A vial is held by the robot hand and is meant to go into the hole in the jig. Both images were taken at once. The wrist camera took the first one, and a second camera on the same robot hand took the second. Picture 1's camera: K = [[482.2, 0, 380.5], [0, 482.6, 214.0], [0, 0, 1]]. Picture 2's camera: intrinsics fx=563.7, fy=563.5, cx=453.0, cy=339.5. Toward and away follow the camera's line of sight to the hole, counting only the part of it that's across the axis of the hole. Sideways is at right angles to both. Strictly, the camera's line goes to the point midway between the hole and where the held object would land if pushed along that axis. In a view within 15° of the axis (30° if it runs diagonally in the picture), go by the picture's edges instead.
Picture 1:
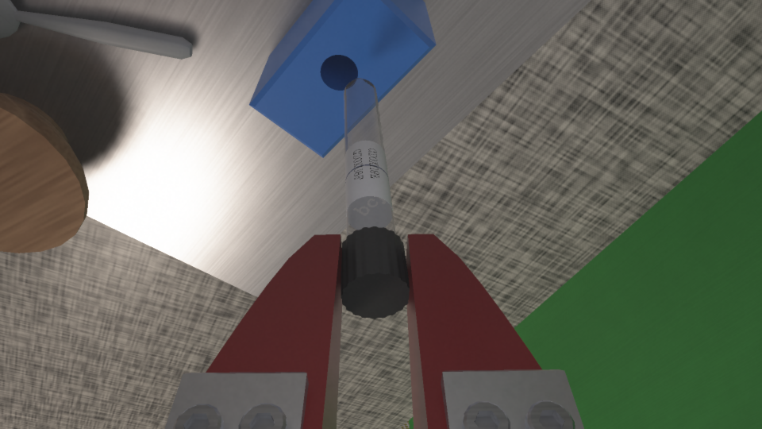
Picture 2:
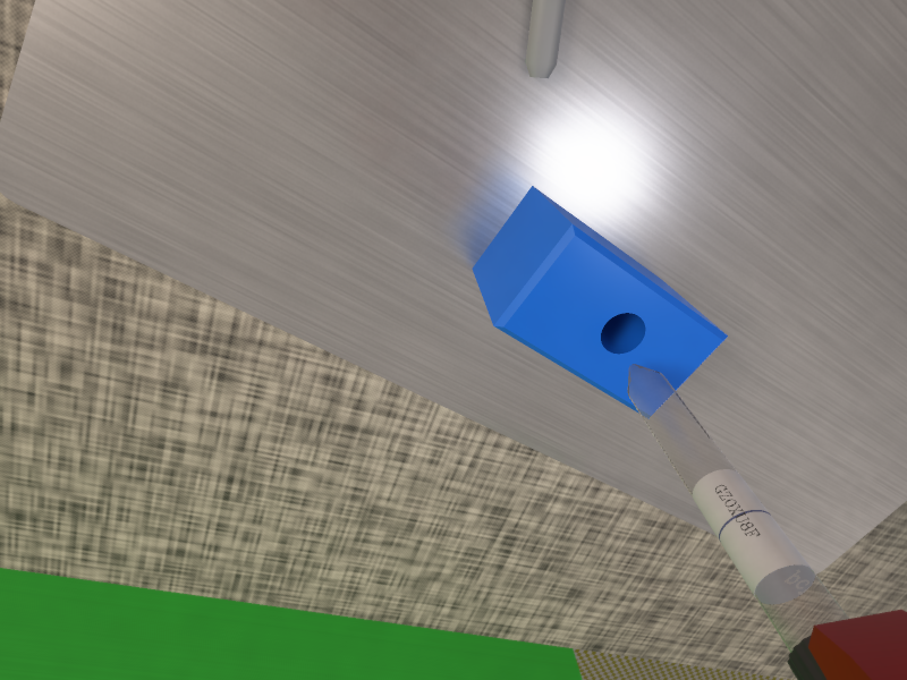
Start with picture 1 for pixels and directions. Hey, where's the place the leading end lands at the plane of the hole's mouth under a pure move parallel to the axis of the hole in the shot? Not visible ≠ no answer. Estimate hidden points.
[359, 72]
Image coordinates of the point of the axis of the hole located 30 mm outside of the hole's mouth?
[334, 113]
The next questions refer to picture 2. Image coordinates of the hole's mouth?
[623, 333]
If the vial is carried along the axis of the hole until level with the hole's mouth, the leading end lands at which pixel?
[623, 355]
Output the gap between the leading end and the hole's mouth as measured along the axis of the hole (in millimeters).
8 mm
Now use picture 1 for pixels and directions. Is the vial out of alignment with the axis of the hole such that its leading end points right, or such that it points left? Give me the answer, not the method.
Left
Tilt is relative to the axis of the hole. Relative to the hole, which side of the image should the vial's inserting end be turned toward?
Right
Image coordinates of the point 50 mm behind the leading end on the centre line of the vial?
[365, 161]
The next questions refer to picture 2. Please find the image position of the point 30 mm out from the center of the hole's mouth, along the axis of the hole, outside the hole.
[666, 387]
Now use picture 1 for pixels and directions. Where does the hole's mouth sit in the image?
[339, 73]
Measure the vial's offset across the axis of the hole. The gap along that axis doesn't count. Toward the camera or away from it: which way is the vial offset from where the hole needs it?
Toward
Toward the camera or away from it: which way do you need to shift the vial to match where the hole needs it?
Away
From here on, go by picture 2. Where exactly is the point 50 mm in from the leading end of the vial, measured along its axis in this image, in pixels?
[721, 494]
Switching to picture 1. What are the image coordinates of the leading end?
[359, 81]
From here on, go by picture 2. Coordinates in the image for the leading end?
[633, 367]
